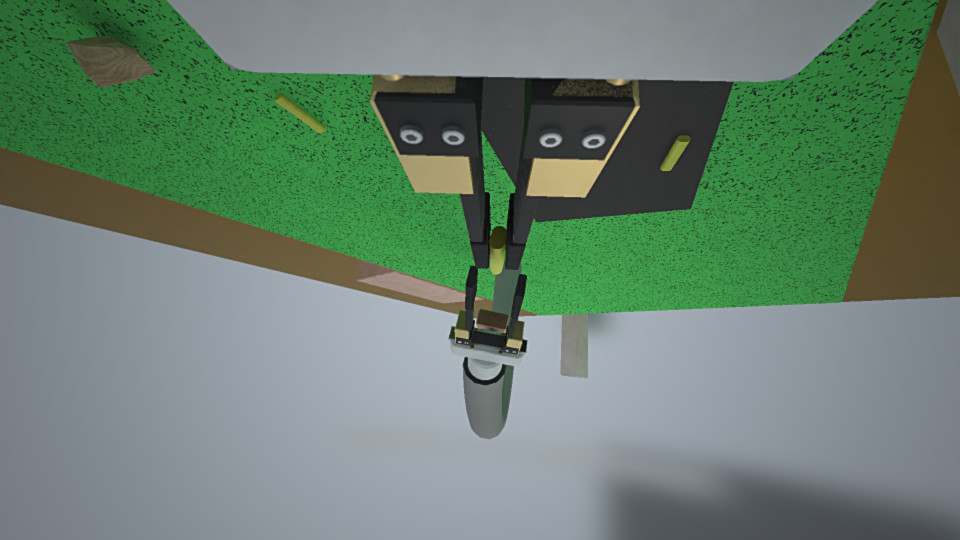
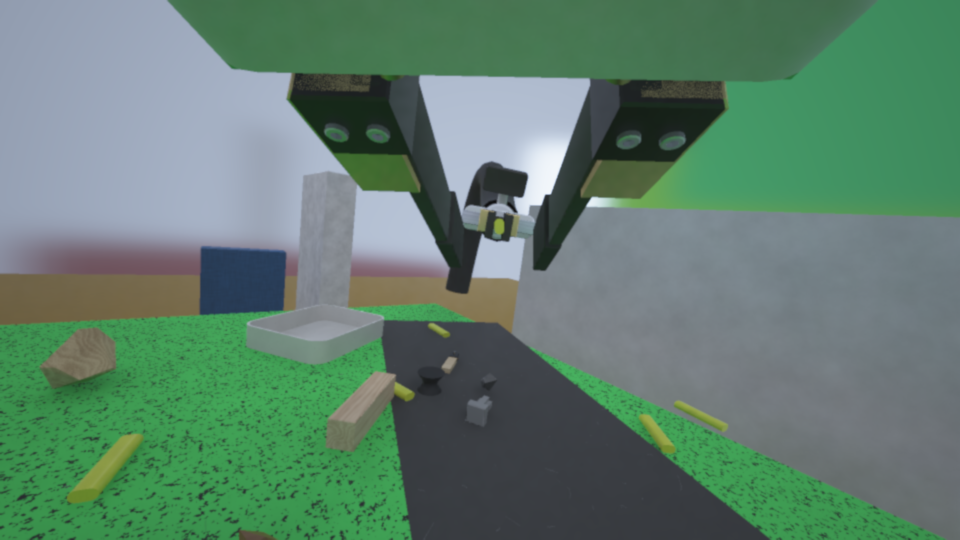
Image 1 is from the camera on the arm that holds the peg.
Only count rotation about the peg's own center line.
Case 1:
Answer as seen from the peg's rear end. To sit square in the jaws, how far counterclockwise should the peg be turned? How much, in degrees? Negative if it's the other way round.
11.9

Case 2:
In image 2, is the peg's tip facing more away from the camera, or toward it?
Toward

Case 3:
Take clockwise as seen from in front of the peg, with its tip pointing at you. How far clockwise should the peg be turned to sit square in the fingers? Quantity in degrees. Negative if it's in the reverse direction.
11.9
